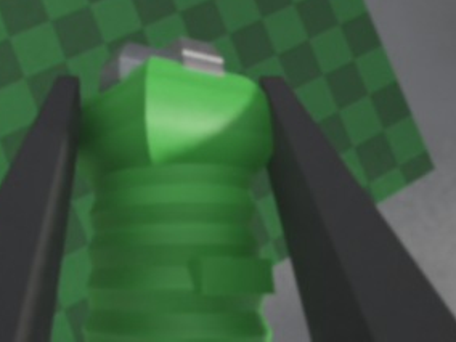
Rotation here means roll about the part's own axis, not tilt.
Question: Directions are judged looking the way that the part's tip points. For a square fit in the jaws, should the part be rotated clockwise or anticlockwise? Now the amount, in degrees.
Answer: anticlockwise, 30 degrees
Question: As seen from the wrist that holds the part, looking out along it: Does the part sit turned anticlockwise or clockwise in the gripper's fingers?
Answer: clockwise
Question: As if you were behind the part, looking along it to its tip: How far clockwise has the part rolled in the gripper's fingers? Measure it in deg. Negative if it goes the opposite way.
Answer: 30
